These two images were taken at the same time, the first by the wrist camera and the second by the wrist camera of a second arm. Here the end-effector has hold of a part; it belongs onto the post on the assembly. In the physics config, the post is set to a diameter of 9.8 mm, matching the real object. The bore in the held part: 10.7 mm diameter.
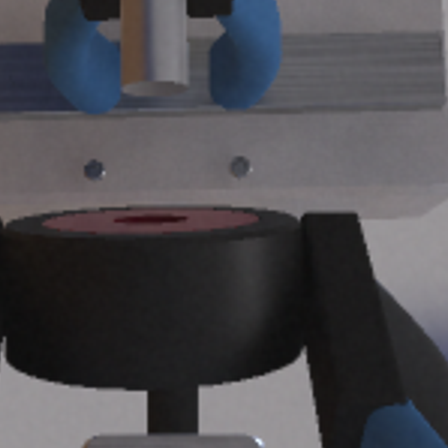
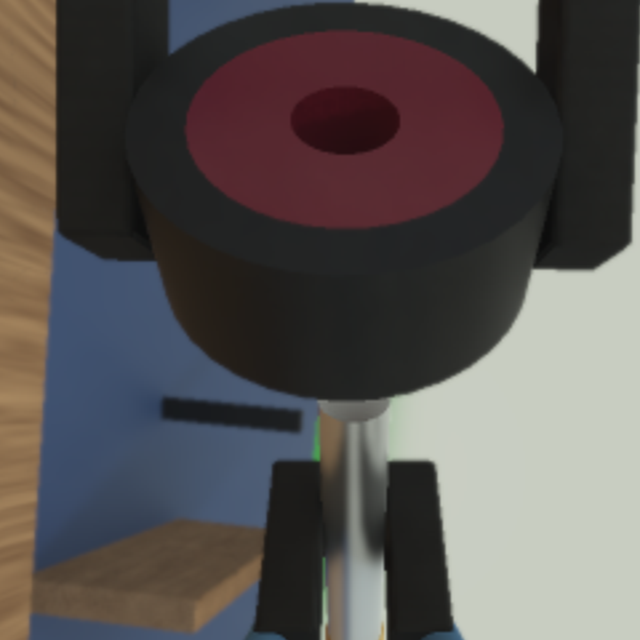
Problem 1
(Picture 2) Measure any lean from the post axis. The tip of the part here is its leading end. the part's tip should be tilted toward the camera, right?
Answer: yes

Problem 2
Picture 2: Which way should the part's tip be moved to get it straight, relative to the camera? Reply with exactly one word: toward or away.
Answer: toward

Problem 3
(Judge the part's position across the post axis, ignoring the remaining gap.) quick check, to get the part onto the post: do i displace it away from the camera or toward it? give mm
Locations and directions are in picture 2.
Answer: toward the camera, 2.1 mm

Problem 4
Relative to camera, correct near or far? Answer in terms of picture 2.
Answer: Near
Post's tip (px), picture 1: [154, 89]
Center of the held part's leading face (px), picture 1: [150, 219]
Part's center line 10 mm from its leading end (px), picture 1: [152, 289]
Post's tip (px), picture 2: [354, 397]
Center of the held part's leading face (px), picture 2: [347, 260]
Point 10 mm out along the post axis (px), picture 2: [353, 336]
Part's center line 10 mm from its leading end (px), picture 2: [346, 189]
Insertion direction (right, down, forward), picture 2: [-0.02, 0.69, 0.72]
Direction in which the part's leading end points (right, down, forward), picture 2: [-0.02, 0.53, 0.85]
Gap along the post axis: 19.3 mm
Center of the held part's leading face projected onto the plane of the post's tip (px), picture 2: [348, 387]
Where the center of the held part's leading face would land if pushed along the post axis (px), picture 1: [148, 85]

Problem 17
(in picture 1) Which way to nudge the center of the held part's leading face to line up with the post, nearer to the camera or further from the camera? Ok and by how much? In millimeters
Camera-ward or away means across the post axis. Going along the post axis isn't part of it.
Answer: 2.0 mm further
